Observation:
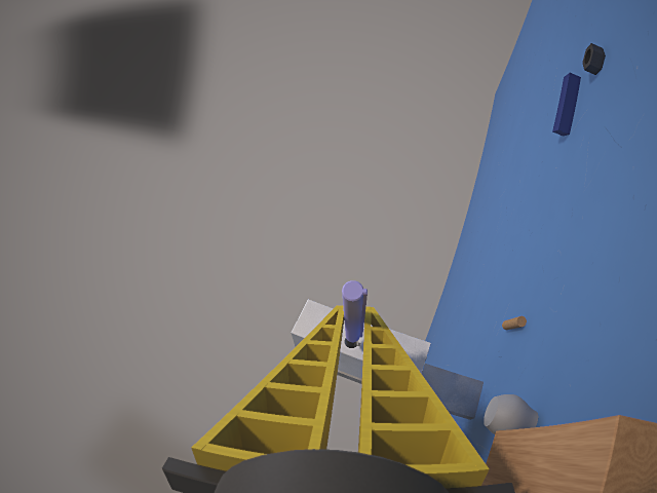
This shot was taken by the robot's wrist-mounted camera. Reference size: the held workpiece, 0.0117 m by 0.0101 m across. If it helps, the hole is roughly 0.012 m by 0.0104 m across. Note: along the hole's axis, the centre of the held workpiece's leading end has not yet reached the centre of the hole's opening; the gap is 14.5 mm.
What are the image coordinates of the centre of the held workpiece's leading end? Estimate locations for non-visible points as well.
(352, 335)
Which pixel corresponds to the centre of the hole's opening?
(351, 341)
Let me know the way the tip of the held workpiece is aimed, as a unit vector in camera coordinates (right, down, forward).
[0.06, 0.47, 0.88]
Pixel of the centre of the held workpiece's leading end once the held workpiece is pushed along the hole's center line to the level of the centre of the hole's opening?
(351, 342)
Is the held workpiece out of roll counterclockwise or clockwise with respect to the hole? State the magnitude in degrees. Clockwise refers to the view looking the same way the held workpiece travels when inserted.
counterclockwise, 18°
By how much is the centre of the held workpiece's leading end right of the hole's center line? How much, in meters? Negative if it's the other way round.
0.0004
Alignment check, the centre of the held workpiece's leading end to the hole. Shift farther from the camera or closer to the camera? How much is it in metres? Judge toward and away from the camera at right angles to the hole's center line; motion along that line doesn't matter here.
farther, 0.0007 m
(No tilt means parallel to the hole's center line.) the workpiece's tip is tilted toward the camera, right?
no
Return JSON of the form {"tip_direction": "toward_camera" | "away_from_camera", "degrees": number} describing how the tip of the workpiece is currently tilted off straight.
{"tip_direction": "away_from_camera", "degrees": 8}
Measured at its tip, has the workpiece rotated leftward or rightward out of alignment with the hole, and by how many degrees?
Rightward, 2°
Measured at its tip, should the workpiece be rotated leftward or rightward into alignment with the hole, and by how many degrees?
Leftward, 2°
